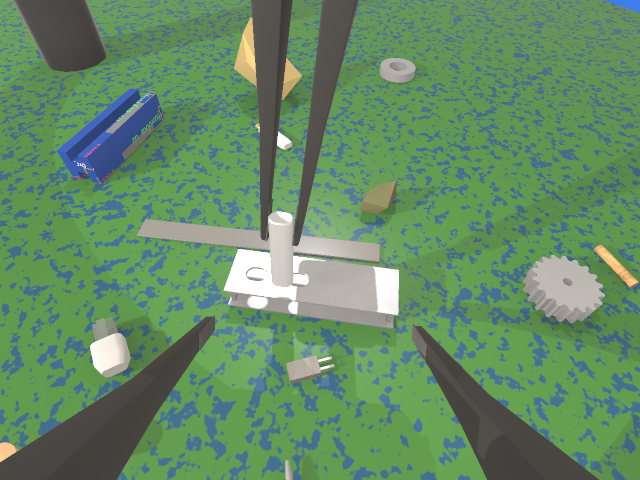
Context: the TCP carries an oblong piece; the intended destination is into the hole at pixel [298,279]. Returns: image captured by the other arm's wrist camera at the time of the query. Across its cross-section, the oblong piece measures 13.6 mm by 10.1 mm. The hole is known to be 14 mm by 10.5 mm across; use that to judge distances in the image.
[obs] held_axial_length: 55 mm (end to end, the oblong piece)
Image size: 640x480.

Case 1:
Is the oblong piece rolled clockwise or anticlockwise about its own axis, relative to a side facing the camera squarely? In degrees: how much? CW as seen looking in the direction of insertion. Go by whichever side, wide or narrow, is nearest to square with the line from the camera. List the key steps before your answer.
Across its leading end, its midline runs from (273, 279) to (291, 282)
Square to the camera, that would run from (273, 281) to (292, 280)
So it's rolled about 14° clockwise
Answer: Clockwise, 14°
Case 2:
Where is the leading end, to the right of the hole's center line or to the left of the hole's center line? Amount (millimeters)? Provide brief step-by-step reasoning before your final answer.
Leading end at (282, 281), hole at (298, 279)
Gap along the axis ≈ 12.9 mm
Pushed straight in, it lands at (283, 291)
Its miss has a component of 15.7 px to the left
Scale that way ≈ 1.52 px/mm
Offset = 15.7 / 1.52 = 10.3 mm
Answer: Left, 10.3 mm
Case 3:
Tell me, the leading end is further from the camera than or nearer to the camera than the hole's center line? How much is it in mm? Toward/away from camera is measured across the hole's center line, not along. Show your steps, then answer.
Leading end at (282, 281), hole at (298, 279)
Gap along the axis ≈ 12.9 mm
Pushed straight in, it lands at (283, 291)
Its miss has a component of 11.1 px nearer to the camera
Scale that way ≈ 1.28 px/mm
Offset = 11.1 / 1.28 = 8.7 mm
Answer: Nearer, 8.7 mm
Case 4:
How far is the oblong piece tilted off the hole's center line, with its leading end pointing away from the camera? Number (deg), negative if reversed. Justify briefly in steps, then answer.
Leading end at (282, 281)
50 mm back along its center line: (281, 224)
If it were straight, that would be at (277, 228)
The difference has a component of 4.5 px further from the camera
At about 1.42 px/mm, that's 4.5 / 1.42 = 3.2 mm
Its rear end leans asin(3.2 / 50) = 4° that way, so its leading end points nearer to the camera
Answer: -4
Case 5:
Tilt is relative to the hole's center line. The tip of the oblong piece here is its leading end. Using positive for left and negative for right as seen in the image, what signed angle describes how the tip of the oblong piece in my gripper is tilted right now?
2°
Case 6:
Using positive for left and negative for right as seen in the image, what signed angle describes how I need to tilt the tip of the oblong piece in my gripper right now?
-2°
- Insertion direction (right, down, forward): [-0.02, 0.63, 0.77]
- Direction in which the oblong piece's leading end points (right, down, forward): [-0.06, 0.68, 0.73]
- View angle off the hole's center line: 33°
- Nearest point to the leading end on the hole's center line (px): (298, 268)
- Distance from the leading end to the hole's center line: 13.5 mm
